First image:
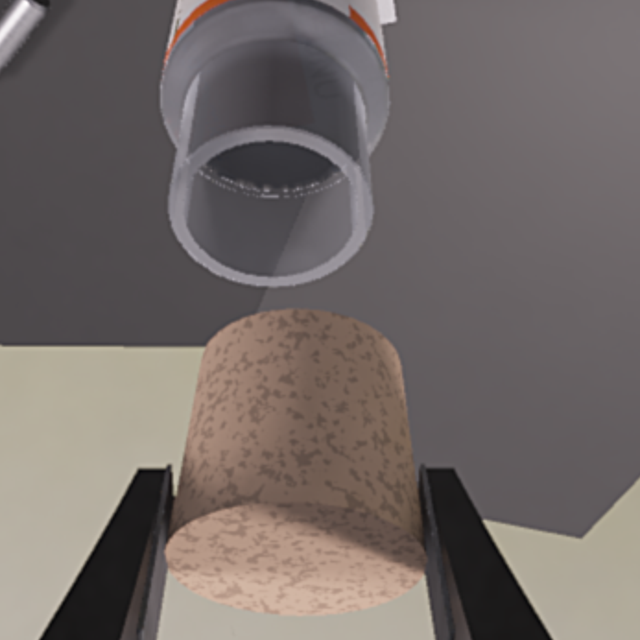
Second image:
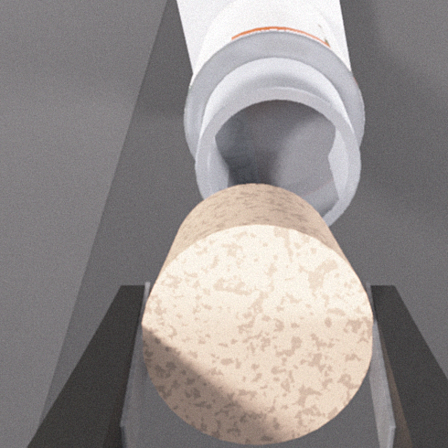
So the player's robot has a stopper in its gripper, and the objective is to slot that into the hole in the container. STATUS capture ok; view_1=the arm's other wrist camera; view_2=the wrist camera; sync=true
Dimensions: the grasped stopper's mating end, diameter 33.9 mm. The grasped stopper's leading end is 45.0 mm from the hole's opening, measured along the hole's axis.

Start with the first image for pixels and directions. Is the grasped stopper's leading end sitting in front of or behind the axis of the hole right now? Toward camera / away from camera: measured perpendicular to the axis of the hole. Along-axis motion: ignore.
In front

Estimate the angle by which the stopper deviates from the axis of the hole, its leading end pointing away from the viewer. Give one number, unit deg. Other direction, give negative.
-7

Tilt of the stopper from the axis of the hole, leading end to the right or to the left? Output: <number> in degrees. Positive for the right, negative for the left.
1

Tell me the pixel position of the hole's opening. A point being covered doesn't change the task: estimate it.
[270, 213]

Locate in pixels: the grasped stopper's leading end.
[300, 371]

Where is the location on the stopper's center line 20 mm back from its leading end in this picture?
[297, 484]

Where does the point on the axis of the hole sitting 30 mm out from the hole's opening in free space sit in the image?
[266, 320]

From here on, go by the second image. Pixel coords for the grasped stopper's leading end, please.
[253, 264]

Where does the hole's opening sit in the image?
[278, 167]

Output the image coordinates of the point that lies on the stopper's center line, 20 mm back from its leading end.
[256, 305]

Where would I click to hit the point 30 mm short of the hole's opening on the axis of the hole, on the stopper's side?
[281, 216]

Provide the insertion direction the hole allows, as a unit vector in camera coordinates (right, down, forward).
[0.00, -0.26, 0.97]

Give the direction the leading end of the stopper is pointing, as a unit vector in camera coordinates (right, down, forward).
[-0.02, -0.15, 0.99]

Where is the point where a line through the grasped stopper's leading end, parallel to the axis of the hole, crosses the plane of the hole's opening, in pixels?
[254, 180]

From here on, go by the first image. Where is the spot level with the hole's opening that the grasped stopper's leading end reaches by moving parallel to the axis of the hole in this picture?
[300, 199]

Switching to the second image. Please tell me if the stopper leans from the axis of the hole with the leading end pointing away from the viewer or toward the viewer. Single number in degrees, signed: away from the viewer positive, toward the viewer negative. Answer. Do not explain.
7

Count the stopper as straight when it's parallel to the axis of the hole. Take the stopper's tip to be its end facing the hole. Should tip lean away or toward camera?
toward
